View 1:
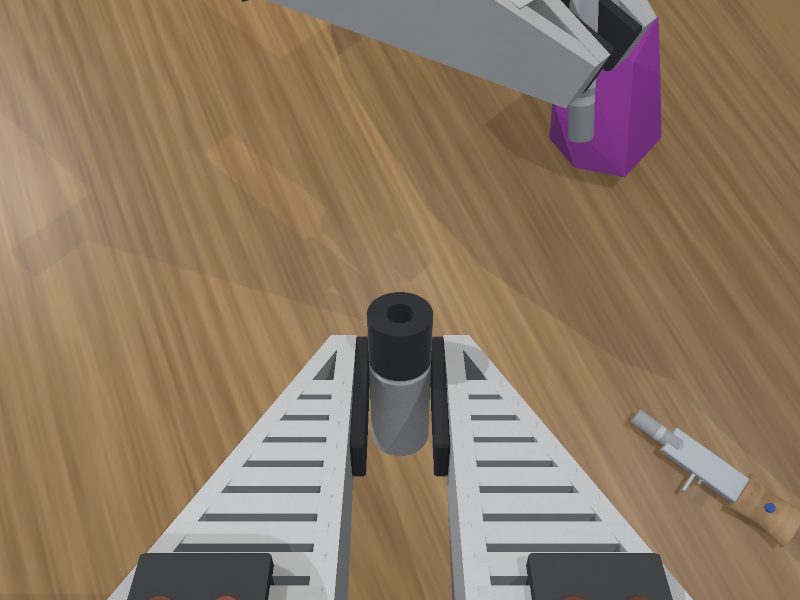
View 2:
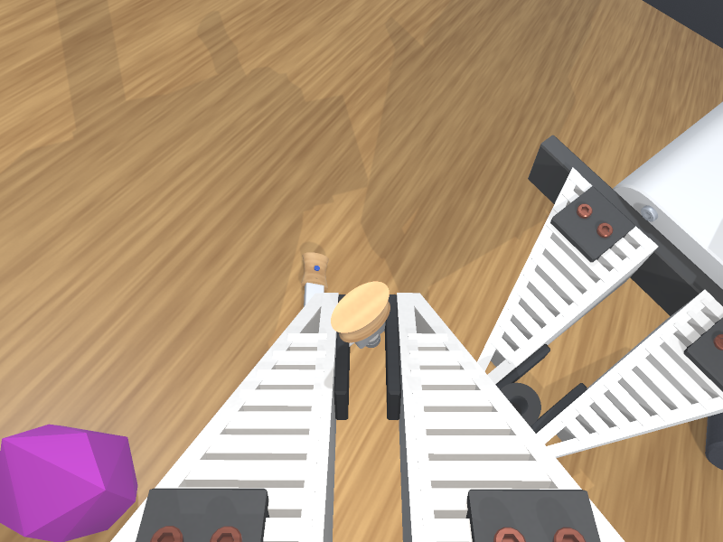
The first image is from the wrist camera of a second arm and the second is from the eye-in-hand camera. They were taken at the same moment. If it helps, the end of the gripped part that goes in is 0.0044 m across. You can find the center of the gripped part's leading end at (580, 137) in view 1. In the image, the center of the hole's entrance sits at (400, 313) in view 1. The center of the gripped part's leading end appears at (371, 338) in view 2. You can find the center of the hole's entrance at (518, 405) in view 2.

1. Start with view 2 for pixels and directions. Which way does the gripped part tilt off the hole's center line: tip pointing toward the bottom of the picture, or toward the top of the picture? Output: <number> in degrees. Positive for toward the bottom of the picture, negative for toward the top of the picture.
-9

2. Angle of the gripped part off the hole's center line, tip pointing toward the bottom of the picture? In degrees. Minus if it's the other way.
-9

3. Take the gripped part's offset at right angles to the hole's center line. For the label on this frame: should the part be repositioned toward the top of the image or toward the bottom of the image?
Bottom

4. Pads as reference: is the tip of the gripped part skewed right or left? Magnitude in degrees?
Right, 3 degrees

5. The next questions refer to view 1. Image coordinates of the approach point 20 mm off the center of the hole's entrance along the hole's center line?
(400, 219)

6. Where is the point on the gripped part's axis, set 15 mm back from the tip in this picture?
(582, 53)

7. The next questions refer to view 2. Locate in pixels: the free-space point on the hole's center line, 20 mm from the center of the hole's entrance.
(532, 390)

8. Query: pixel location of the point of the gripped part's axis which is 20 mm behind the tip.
(367, 327)

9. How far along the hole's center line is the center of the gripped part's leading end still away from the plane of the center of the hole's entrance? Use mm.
23 mm

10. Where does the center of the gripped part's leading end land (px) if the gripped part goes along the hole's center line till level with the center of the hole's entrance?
(375, 361)

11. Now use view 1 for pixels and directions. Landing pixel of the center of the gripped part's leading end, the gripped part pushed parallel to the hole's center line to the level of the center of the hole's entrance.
(561, 241)

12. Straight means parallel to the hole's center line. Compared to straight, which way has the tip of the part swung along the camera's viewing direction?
Toward the camera

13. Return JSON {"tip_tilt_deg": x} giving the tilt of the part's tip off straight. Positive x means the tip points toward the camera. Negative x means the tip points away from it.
{"tip_tilt_deg": 4}
